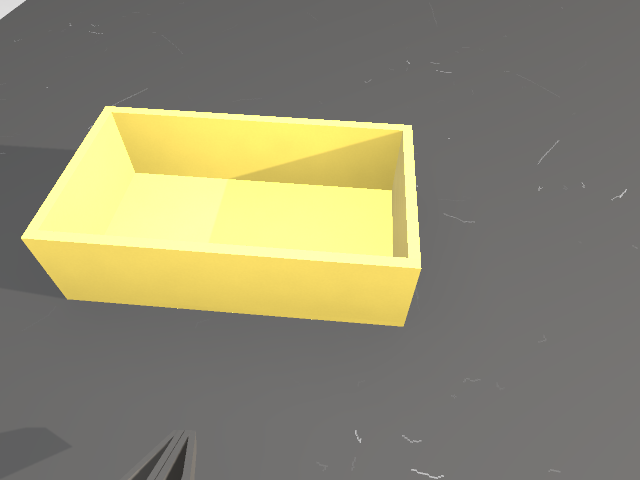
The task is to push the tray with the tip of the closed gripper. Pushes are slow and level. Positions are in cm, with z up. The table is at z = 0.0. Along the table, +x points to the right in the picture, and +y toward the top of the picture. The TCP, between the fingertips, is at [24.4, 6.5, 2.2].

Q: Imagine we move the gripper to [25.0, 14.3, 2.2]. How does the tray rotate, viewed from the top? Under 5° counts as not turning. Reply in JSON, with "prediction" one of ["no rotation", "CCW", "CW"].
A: {"prediction": "no rotation"}

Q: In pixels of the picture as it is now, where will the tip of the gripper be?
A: [236, 231]

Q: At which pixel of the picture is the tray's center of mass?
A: [246, 217]
